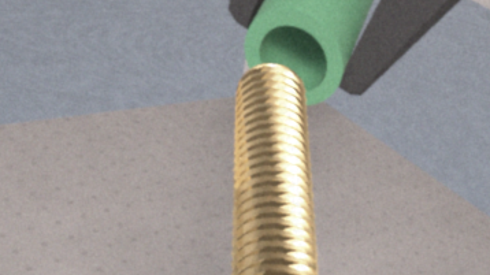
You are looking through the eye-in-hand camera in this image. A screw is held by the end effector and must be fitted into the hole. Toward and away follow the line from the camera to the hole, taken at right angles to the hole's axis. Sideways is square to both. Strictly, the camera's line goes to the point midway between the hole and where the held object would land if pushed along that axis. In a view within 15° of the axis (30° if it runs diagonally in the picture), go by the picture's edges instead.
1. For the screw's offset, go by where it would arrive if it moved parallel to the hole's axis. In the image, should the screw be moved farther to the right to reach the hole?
Yes

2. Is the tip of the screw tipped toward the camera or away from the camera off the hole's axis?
Away

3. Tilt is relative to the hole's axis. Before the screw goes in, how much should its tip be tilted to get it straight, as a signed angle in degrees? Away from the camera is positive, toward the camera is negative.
-8°

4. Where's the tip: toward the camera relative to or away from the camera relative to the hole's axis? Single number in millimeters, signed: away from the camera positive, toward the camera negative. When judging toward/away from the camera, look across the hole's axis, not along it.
1.2

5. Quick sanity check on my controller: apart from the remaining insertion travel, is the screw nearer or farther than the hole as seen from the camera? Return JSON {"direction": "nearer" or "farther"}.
{"direction": "farther"}

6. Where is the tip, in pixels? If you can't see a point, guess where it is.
(270, 93)

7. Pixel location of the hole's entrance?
(293, 60)

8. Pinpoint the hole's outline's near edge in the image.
(307, 32)

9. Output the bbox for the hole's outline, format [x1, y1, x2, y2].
[259, 25, 327, 92]

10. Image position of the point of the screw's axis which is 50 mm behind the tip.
(274, 230)

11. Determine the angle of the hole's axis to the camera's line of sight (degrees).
38 degrees

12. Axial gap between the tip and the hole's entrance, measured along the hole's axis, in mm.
15.3 mm

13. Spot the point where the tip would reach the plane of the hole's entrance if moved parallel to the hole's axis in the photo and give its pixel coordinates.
(286, 60)

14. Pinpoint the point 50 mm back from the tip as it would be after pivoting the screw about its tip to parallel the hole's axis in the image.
(205, 223)

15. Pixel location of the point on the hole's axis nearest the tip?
(277, 93)
